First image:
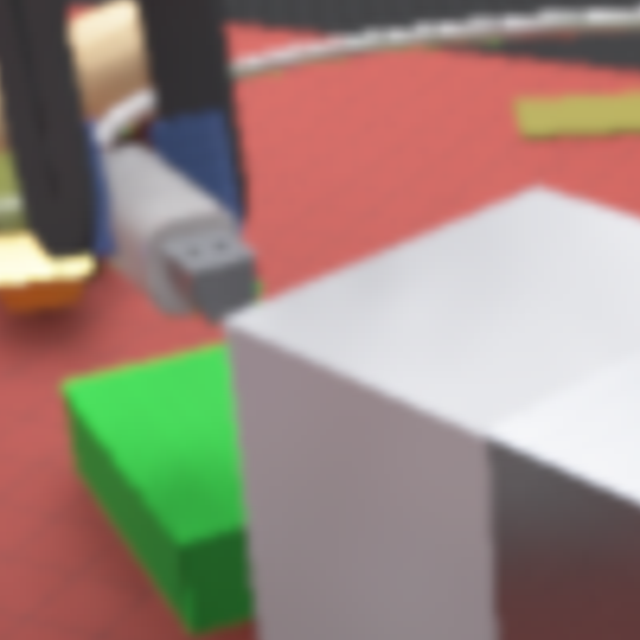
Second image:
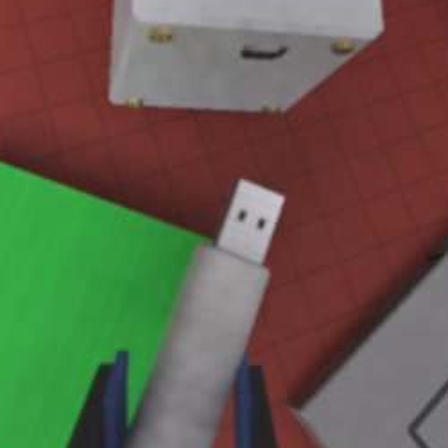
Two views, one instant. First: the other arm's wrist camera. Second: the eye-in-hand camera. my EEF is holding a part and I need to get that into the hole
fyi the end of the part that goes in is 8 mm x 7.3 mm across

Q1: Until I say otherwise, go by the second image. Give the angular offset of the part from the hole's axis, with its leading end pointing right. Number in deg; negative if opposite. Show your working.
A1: Leading end at (257, 187)
30 mm back along its center line: (194, 366)
If it were straight, that would be at (262, 380)
The difference has a component of 67.8 px left
At about 6.28 px/mm, that's 67.8 / 6.28 = 10.8 mm
Its tail end leans asin(10.8 / 30) = 21° that way, so its leading end points right
Final answer: 21
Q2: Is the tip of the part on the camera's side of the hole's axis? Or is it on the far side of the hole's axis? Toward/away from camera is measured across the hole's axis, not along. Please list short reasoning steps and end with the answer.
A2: The second image: leading end at (257, 187), hole at (262, 53)
The first image: leading end at (228, 292), hole at (366, 366)
Let g be the gap along the axis, d the offset away from the second image's camera, and s the offset to the right in the second image
s ≈ -1.6 mm
In the second image it looks 23.4 mm out along the axis: 0.94 g + 0.33 d = 23.4
In the first image it looks -1.6 mm across the axis (down is positive): 0.93 d + 0.36 s = -1.6
Solving: g = 25.3 mm, d = -1.1 mm
Final answer: camera's side
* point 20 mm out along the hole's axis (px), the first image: (245, 314)
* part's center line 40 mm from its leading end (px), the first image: (132, 208)
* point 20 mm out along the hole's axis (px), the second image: (265, 159)
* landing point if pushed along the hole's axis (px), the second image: (253, 51)
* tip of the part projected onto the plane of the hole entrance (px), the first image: (378, 355)
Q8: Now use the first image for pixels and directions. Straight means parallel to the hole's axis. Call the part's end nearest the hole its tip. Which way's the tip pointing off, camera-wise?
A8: Toward the camera.
